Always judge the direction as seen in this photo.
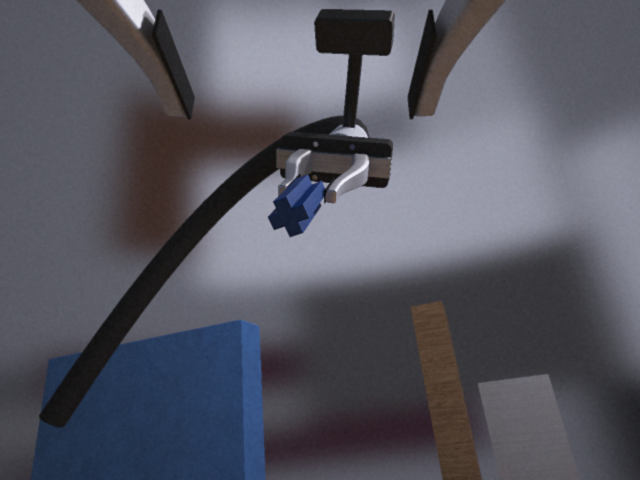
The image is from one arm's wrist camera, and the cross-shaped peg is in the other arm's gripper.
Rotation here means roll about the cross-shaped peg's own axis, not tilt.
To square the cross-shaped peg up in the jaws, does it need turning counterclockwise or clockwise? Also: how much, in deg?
Clockwise, 26 degrees
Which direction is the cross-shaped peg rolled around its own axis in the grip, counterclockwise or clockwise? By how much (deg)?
Counterclockwise, 26 degrees
